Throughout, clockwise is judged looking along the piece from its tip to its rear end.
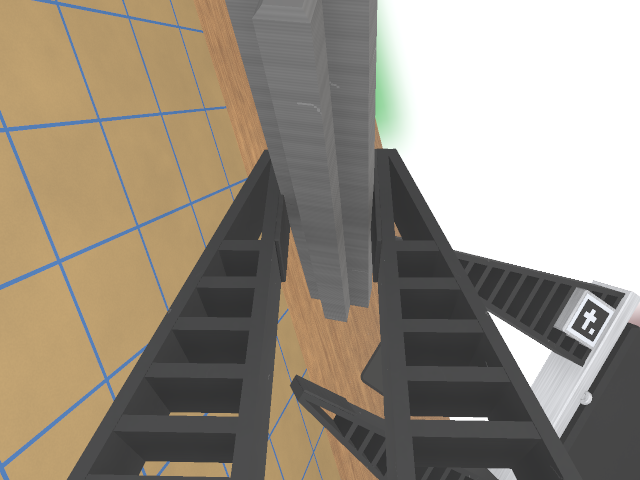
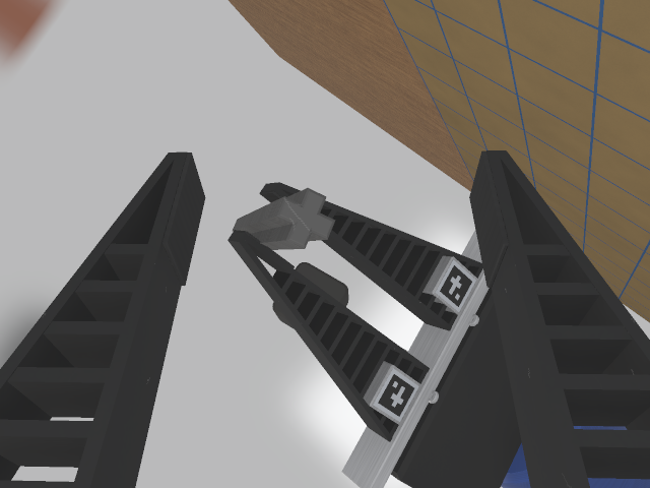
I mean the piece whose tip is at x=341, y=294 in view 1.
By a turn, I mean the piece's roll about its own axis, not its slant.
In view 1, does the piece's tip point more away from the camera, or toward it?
away

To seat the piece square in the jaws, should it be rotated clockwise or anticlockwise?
clockwise

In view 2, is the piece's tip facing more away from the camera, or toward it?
toward

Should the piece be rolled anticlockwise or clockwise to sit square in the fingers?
clockwise
